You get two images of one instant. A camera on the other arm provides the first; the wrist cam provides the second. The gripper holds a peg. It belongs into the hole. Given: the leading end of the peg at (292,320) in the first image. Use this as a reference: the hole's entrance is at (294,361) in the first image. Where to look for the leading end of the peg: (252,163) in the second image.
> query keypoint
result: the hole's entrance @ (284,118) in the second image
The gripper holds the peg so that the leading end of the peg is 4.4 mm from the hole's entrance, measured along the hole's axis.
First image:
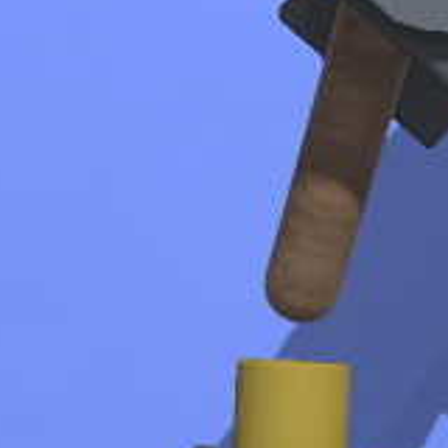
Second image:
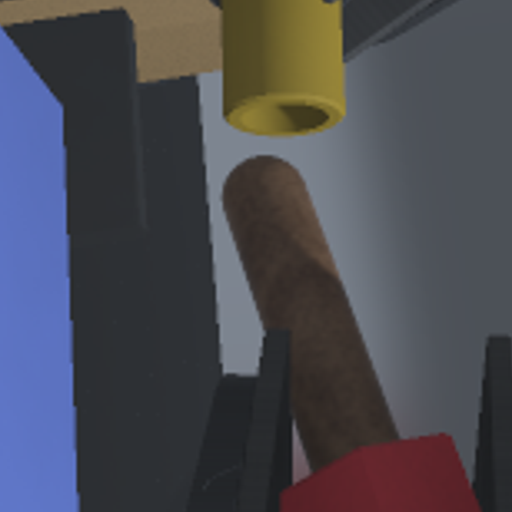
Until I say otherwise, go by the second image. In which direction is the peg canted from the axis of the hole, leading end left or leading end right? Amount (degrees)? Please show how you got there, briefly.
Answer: Leading end at (252,163)
30 mm back along its center line: (350,440)
If it were straight, that would be at (261,475)
The difference has a component of 89.4 px right
At about 11.35 px/mm, that's 89.4 / 11.35 = 7.9 mm
Its rear end leans asin(7.9 / 30) = 15° that way, so its leading end points left
Answer: left, 15°

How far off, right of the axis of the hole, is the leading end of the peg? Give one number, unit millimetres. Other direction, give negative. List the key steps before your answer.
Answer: Leading end at (252,163), hole at (284,118)
Gap along the axis ≈ 4.4 mm
Pushed straight in, it lands at (251,121)
Its miss has a component of 33.2 px left
Scale that way ≈ 10.29 px/mm
Offset = 33.2 / 10.29 = 3.2 mm
Answer: -3.2

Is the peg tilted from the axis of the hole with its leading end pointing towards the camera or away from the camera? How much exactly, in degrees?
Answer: away, 14°

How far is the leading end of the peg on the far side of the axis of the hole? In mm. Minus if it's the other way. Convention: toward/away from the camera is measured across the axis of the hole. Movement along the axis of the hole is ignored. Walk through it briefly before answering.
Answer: The second image: leading end at (252,163), hole at (284,118)
The first image: leading end at (292,320), hole at (294,361)
Let g be the gap along the axis, d the offset away from the second image's camera, and s the offset to the right in the second image
s ≈ -3.2 mm
In the second image it looks 4.3 mm out along the axis: 0.94 g + 0.34 d = 4.3
In the first image it looks -0.4 mm across the axis (right is positive): -1.0 d - 0.07 s = -0.4
Solving: g = 4.3 mm, d = 0.6 mm
Answer: 0.6
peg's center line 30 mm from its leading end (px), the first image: (371,43)
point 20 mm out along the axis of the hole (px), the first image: (303,171)
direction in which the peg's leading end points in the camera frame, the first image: [-0.28, 0.92, 0.26]
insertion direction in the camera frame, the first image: [-0.05, 1.00, 0.00]
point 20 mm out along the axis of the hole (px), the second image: (291,317)
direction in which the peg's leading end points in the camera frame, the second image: [-0.37, -0.81, 0.45]
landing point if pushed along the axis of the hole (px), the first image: (290,360)

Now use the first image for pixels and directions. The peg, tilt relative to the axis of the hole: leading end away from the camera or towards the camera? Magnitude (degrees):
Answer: away, 17°

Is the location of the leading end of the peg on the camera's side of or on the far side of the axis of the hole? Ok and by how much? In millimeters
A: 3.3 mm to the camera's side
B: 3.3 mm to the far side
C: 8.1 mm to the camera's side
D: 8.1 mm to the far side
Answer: B

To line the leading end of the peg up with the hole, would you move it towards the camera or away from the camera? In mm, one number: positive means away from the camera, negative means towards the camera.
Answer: -3.3
